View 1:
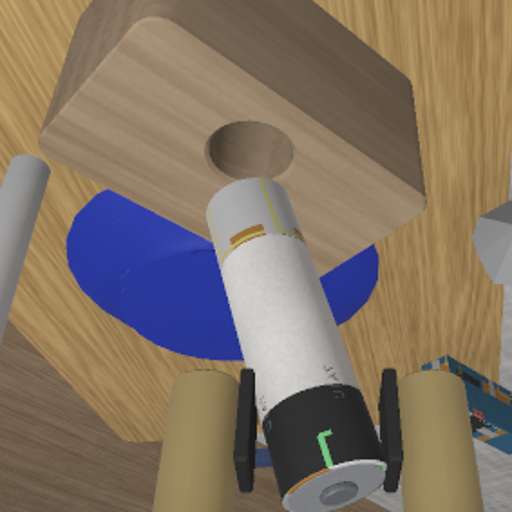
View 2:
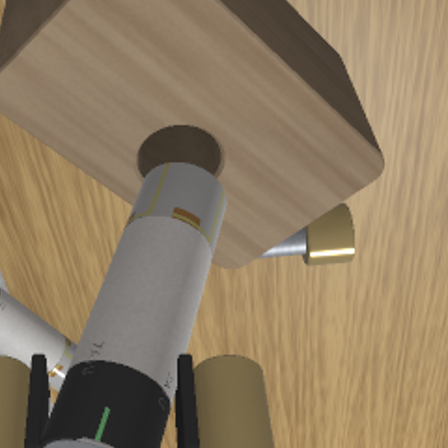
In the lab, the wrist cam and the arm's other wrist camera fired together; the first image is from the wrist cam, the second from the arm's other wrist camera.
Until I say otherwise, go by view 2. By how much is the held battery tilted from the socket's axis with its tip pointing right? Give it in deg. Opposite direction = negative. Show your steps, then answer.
Tip at (184, 194)
50 mm back along its center line: (118, 390)
If it were straight, that would be at (205, 395)
The difference has a component of 86.2 px left
At about 6.04 px/mm, that's 86.2 / 6.04 = 14.3 mm
Its rear end leans asin(14.3 / 50) = 17° that way, so its tip points right
So: 17
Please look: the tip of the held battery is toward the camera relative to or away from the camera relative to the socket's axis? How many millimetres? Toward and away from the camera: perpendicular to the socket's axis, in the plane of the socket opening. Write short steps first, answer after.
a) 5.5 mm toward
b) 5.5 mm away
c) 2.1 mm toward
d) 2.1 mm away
View 2: tip at (184, 194), socket at (179, 161)
View 1: tip at (247, 207), socket at (250, 155)
Let g be the gap along the axis, d the offset away from view 2's camera, and s the offset to the right in view 2
s ≈ 0.4 mm
In view 2 it looks 7.1 mm out along the axis: 0.63 g + 0.78 d = 7.1
In view 1 it looks 11.3 mm out along the axis: 0.71 g - 0.68 d + 0.19 s = 11.3
Solving: g = 13.8 mm, d = -2.1 mm
So: c
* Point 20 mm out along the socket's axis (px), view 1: (245, 223)
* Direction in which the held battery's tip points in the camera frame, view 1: [-0.28, -0.73, 0.62]
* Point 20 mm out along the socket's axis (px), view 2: (185, 221)
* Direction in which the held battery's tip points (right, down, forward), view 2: [0.28, -0.68, 0.68]
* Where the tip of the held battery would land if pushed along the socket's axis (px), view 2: (180, 154)
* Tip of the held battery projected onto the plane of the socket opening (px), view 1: (251, 161)
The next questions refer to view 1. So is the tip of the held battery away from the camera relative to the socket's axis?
Yes
